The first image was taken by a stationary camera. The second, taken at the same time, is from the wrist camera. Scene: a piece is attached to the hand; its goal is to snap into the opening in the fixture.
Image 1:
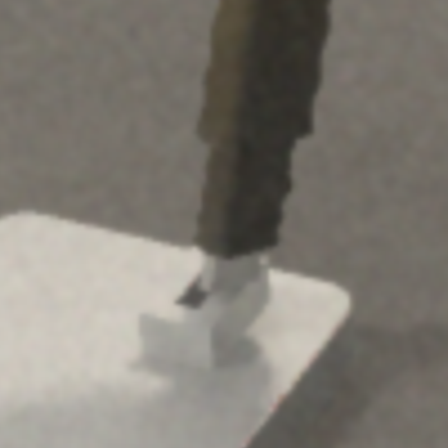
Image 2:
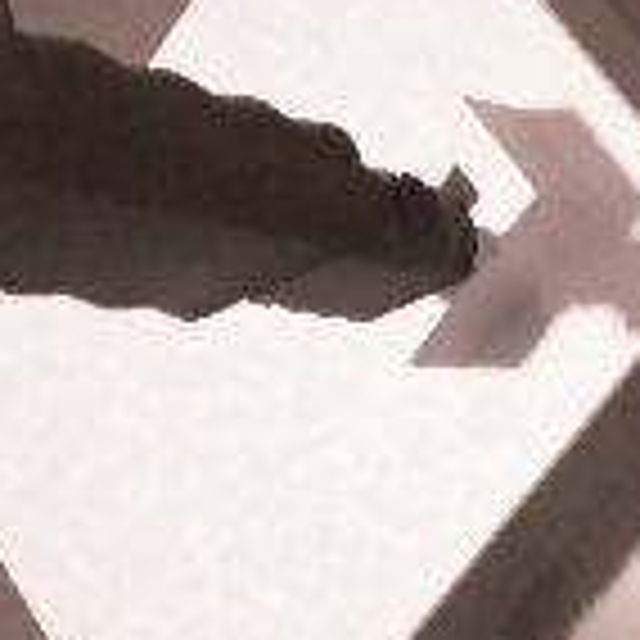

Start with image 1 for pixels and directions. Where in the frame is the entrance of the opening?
[203, 285]
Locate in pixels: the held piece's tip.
[229, 284]
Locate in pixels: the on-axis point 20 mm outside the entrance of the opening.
[191, 157]
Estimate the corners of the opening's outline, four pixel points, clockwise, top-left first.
[208, 262], [231, 267], [197, 308], [174, 303]
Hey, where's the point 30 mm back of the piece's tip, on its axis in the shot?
[262, 80]
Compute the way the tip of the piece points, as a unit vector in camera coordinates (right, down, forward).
[-0.23, 0.84, 0.49]
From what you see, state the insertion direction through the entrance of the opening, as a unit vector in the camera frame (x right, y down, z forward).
[-0.04, 0.79, 0.61]
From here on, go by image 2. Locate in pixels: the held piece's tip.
[447, 266]
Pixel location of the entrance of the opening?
[430, 230]
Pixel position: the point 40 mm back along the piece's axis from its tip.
[54, 175]
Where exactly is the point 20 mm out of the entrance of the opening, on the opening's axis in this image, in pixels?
[203, 200]
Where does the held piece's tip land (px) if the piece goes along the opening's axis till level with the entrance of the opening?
[458, 267]
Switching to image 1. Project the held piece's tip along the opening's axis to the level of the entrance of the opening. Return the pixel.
[229, 291]
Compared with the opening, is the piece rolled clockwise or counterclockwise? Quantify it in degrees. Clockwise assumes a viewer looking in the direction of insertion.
Clockwise, 23°
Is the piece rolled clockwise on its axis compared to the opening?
Yes
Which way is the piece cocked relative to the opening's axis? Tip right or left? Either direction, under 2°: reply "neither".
Left
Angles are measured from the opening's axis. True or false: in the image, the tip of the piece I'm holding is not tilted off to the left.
False
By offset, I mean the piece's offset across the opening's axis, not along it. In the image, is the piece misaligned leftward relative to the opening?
No
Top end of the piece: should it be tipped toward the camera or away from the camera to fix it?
toward
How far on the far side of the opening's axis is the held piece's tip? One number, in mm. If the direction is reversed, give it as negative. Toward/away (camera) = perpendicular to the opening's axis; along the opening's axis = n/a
-2
